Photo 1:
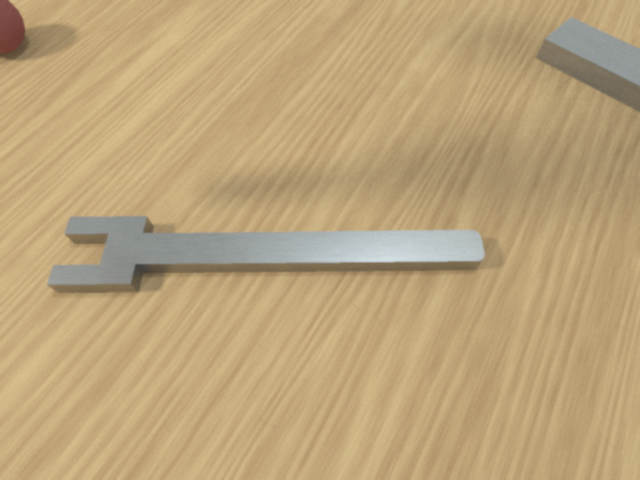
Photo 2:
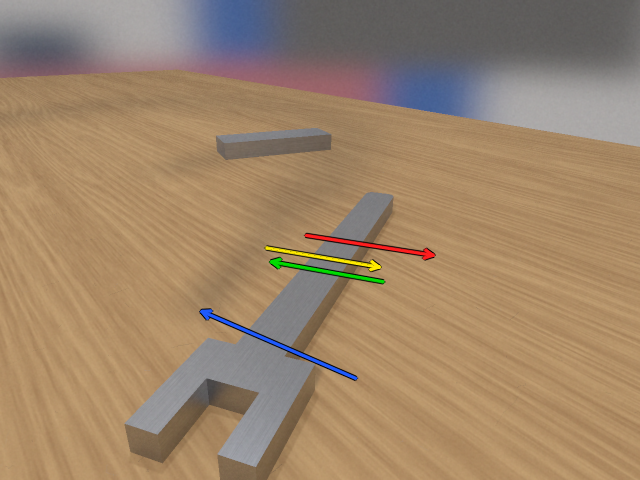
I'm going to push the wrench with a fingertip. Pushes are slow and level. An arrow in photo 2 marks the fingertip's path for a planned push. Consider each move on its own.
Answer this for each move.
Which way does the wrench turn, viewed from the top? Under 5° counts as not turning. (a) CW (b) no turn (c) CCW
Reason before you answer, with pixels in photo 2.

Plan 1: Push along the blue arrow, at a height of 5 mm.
Center of mass: [318, 284]
Path: [355, 378] to [201, 311]
Looking along the push, its line passes 52 mm left of the center of mass.
Pushing on the left turns it clockwise.
Answer: a

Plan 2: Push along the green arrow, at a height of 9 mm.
Center of mass: [318, 284]
Path: [383, 281] to [271, 261]
Looking along the push, its line passes 13 mm right of the center of mass.
Pushing on the right turns it counterclockwise.
Answer: c
